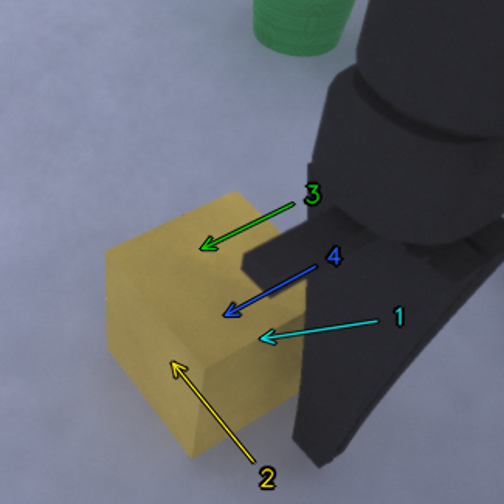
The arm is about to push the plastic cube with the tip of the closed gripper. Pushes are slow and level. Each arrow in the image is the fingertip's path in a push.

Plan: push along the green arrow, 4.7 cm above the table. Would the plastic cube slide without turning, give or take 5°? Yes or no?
No

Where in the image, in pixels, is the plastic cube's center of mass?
(214, 321)

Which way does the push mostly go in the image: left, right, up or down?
left

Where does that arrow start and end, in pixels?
From (292, 204) to (202, 248)
